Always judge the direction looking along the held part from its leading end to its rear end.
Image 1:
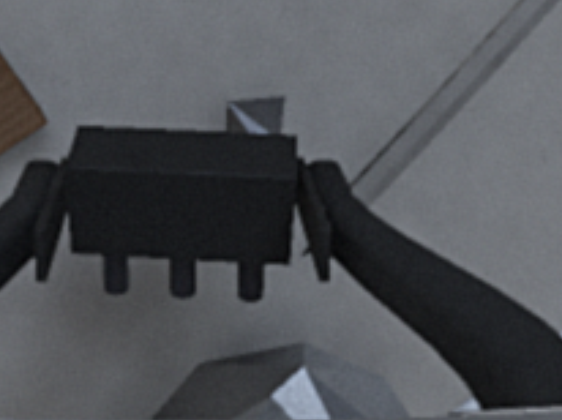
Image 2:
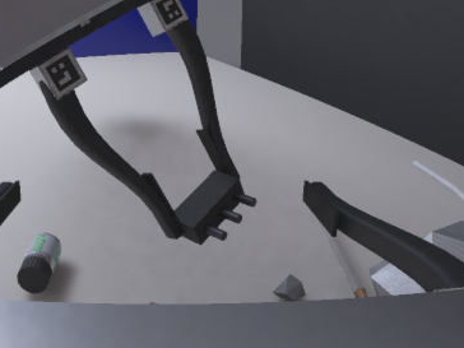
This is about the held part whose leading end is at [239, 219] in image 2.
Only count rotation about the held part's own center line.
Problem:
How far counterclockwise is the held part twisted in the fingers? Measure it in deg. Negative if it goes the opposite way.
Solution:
5
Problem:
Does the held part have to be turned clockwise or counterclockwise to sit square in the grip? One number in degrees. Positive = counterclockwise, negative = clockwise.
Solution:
-5
